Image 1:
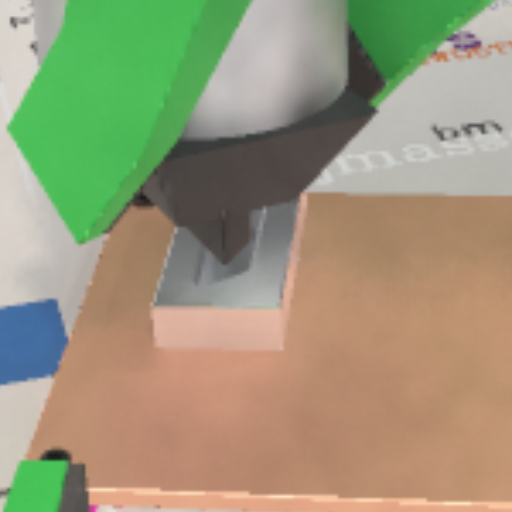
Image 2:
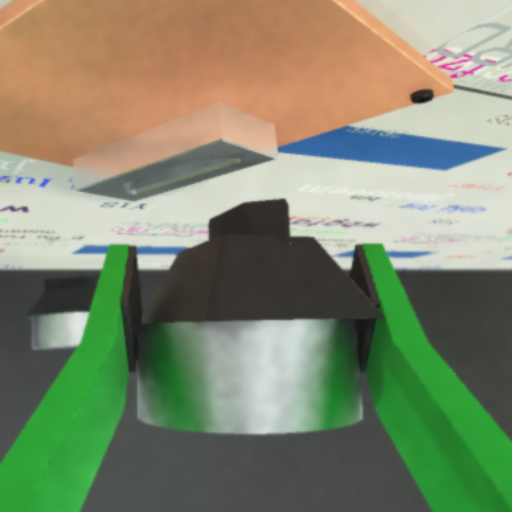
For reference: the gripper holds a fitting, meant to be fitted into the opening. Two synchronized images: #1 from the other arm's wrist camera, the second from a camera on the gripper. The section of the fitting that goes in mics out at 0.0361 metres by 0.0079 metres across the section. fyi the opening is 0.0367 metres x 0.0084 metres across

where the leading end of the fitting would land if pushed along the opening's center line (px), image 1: [206, 284]
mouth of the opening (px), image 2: [171, 175]

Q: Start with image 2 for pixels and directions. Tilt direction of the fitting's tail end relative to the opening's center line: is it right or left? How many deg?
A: left, 3°

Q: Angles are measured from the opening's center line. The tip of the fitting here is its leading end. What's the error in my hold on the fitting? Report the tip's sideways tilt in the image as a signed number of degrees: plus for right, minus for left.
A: 3°
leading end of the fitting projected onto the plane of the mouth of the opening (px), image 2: [235, 159]
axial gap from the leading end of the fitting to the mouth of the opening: 13 mm
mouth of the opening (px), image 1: [233, 230]

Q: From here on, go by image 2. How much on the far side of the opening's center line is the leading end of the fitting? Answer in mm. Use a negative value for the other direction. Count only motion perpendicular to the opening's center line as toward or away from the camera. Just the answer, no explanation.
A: -10

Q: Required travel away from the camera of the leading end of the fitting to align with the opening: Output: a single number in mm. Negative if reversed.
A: 10
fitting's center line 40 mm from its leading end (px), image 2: [246, 387]
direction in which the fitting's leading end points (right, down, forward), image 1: [0.03, 0.85, 0.52]
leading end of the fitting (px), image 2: [239, 212]
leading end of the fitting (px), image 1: [202, 219]

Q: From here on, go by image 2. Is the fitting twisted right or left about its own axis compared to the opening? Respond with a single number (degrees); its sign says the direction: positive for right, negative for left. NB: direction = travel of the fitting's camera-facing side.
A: -32
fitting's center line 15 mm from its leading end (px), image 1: [197, 136]
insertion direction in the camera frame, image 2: [-0.07, -0.97, 0.23]

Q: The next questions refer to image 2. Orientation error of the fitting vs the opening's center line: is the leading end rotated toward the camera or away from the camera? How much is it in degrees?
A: toward, 3°
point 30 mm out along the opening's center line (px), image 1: [224, 79]
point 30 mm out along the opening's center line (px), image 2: [179, 292]
